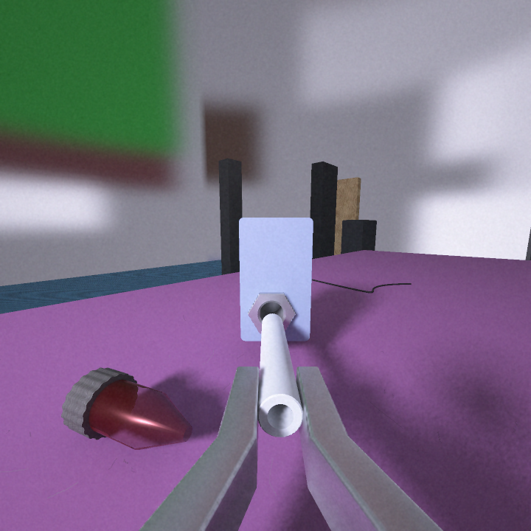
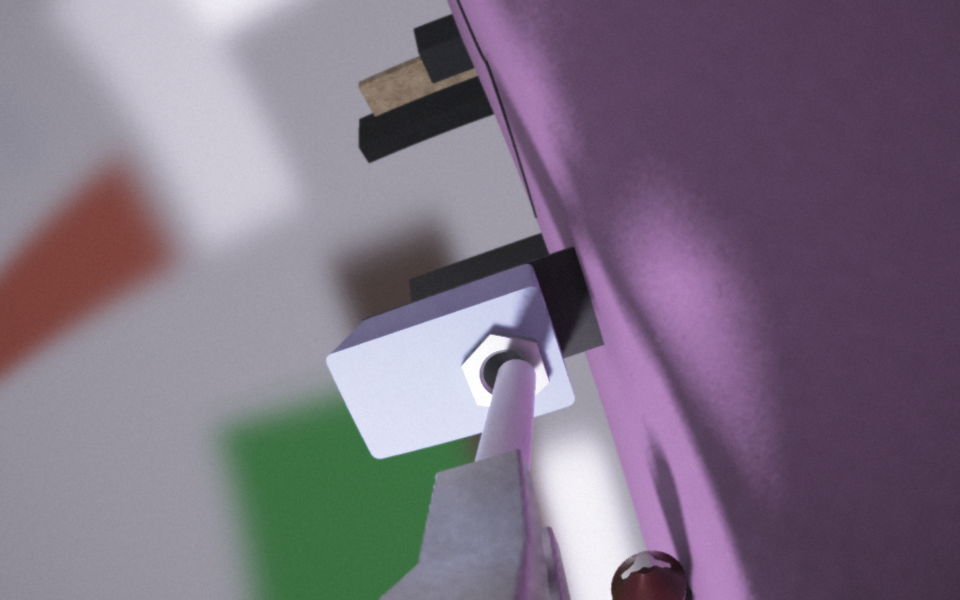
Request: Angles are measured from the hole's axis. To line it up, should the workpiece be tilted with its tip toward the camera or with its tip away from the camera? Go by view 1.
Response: Tilt it 5° with its tip toward the camera.
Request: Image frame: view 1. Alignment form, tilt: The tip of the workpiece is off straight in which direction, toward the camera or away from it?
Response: The tip is off straight by 5° away from the camera.
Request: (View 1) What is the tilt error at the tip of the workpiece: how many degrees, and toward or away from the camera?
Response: 5° away from the camera
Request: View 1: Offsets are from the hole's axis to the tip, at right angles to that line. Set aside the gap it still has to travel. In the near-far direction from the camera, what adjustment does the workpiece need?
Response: Move it nearer the camera.
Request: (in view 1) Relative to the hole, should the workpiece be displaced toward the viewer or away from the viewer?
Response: Toward the viewer
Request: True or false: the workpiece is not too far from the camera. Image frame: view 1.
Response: False
